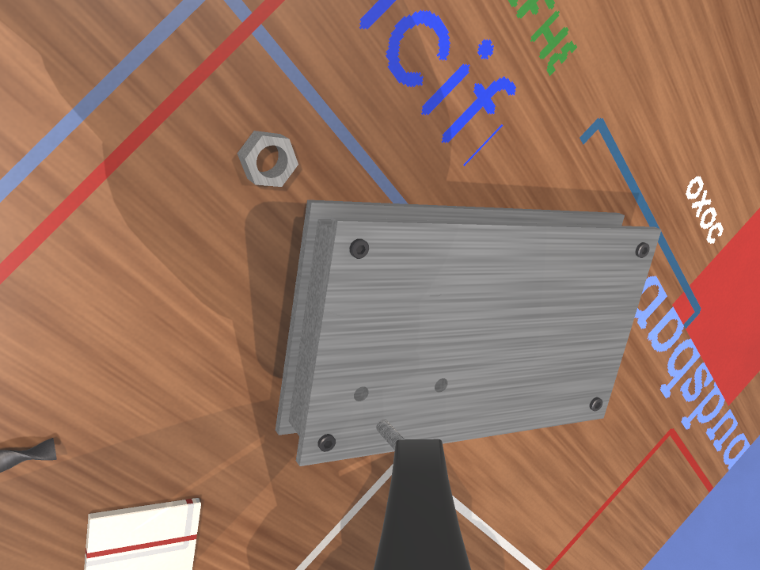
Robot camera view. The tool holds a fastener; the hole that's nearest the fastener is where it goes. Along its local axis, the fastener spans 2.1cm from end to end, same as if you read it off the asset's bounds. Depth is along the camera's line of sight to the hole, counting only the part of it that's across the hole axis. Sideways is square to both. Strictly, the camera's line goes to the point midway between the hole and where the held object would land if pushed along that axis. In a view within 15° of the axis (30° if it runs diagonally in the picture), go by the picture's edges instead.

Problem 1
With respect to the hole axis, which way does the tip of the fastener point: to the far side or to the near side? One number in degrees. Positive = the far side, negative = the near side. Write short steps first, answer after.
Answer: Tip at (382, 425)
10 mm back along its center line: (406, 451)
If it were straight, that would be at (406, 452)
The difference has a component of 0.6 px to the near side
At about 3.54 px/mm, that's 0.6 / 3.54 = 0.2 mm
Its tail end leans asin(0.2 / 10) = 1° that way, so its tip points to the far side
Final answer: +1

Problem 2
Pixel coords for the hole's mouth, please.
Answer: (361, 394)

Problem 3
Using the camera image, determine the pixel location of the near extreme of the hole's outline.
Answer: (357, 389)

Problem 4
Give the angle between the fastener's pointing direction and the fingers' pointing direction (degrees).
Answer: 30 deg

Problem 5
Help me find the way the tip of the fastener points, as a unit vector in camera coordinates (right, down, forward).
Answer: [-0.46, -0.35, 0.81]

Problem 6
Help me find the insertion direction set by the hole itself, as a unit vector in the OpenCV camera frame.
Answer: [-0.47, -0.36, 0.80]

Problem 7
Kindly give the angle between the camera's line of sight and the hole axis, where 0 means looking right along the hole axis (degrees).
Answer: 41 deg

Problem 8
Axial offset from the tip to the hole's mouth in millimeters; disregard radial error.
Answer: 11.8 mm

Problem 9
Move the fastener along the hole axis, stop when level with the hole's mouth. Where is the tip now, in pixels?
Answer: (356, 397)

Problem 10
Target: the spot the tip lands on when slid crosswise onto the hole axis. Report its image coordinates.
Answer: (386, 421)

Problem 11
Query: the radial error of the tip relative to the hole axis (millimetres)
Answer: 1.2 mm
